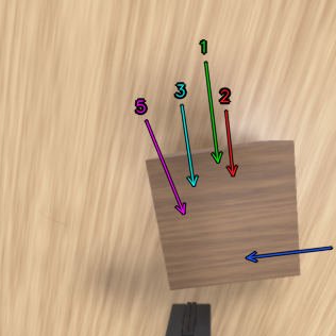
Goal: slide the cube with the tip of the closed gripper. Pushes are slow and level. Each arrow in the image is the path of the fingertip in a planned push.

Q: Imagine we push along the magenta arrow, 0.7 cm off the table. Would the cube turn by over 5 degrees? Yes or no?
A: Yes
